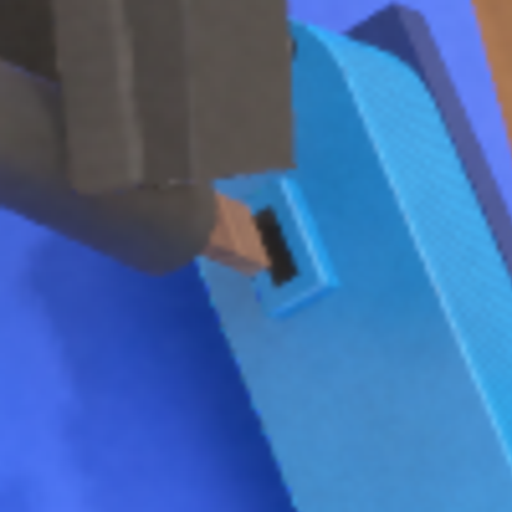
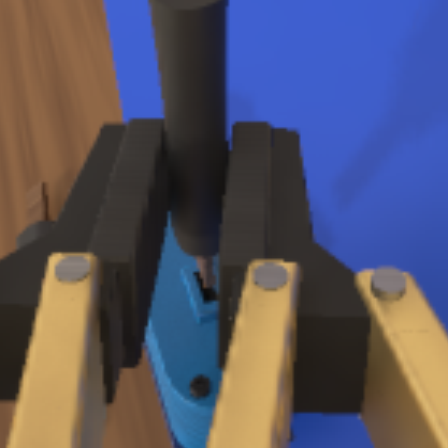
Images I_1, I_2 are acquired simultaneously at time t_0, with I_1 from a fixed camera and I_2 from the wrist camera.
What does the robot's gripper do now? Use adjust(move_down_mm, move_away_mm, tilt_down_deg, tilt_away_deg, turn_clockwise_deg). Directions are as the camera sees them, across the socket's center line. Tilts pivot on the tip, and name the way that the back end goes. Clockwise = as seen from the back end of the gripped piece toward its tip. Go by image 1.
adjust(0.0, -0.1, 5, -2, 0)
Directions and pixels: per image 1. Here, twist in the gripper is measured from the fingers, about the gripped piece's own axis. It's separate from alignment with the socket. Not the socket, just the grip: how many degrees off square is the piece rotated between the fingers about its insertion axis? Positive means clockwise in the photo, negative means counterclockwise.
-22.8°
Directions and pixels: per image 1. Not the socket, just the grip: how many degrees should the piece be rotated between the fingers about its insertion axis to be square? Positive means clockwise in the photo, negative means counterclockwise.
22.8°
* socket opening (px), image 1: (273, 246)
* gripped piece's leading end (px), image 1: (251, 241)
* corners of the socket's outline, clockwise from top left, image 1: (246, 218), (271, 204), (300, 274), (275, 289)
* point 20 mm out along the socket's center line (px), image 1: (164, 219)
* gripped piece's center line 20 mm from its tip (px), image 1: (138, 193)
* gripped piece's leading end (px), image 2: (205, 272)
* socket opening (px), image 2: (205, 285)
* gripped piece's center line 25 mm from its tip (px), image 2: (200, 196)
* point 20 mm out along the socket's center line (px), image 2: (201, 219)
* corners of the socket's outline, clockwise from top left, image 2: (193, 272), (207, 268), (218, 299), (204, 304)
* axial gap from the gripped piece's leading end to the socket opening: 4.1 mm
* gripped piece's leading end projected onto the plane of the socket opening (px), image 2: (206, 285)
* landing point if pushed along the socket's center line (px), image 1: (272, 247)
